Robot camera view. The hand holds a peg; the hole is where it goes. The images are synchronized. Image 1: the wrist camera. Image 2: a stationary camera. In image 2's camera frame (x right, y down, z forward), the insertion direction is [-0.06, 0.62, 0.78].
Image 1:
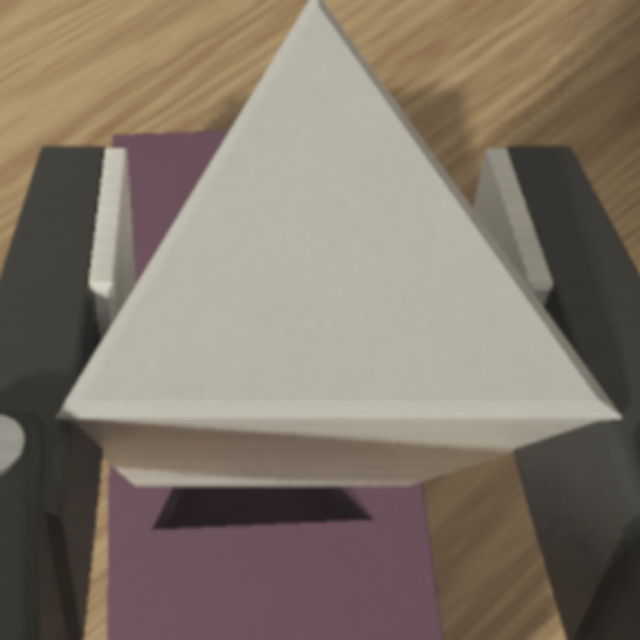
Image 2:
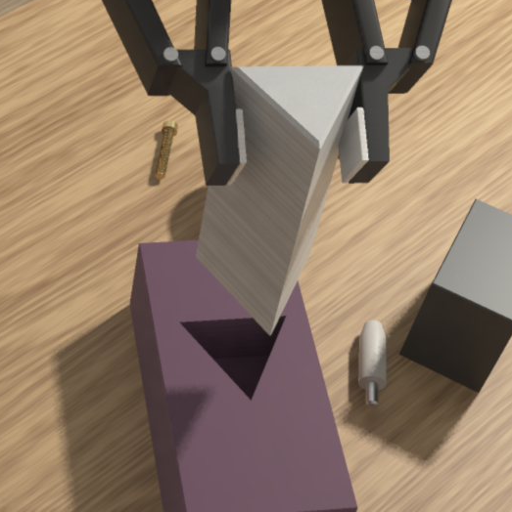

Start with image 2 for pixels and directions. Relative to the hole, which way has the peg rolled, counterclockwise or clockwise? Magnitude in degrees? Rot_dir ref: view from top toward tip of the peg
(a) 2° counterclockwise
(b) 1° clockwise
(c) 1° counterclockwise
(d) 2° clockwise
d
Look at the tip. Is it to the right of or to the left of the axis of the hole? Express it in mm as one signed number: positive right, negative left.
0.7
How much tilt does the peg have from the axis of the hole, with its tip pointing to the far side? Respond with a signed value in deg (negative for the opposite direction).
-3
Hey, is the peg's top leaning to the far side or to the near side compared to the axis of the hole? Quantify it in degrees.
Far side, 3°
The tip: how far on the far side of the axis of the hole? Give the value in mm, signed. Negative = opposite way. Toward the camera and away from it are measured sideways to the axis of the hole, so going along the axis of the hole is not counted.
-1.8
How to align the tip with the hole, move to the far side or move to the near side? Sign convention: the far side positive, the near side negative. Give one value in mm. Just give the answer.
1.8
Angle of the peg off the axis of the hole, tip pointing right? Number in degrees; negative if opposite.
1
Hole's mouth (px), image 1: (258, 455)
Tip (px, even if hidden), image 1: (269, 403)
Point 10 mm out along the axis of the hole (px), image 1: (261, 447)
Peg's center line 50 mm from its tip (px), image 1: (291, 349)
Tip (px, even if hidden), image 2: (258, 283)
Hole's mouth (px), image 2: (238, 345)
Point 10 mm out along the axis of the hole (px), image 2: (242, 331)
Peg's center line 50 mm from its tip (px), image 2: (281, 188)
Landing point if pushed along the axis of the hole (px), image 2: (239, 349)
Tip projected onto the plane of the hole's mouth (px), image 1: (258, 445)
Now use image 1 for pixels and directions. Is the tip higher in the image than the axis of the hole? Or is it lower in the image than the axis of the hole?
Higher
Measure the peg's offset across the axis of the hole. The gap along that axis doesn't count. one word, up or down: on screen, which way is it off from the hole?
up
